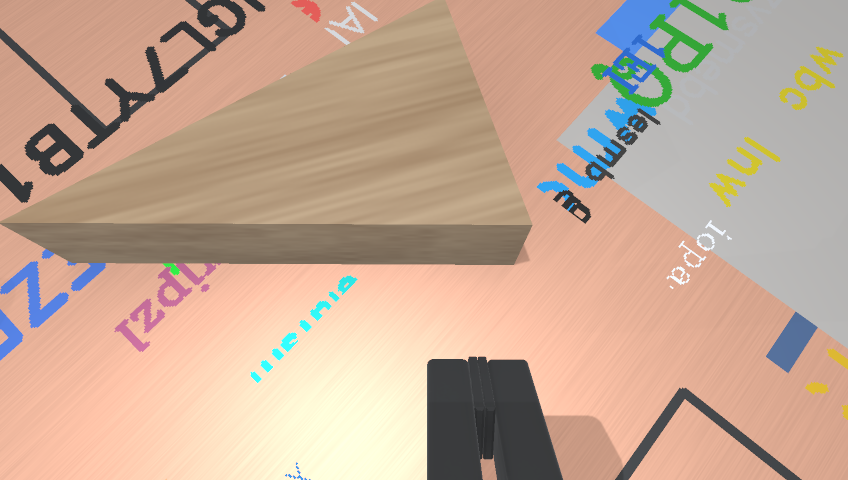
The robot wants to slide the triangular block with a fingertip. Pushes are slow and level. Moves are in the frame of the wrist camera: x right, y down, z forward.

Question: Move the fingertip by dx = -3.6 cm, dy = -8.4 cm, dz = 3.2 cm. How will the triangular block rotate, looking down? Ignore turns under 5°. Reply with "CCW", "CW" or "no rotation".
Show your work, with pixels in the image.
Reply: The push goes from (476, 379) to (341, 65).
In the image, it goes mostly up.
The center of mass is at (339, 167). Projected to the push's height, it's at (334, 149).
The push's line passes right of the center of mass.
Pushing up, right of the center of mass, turns it counterclockwise.
Answer: CCW
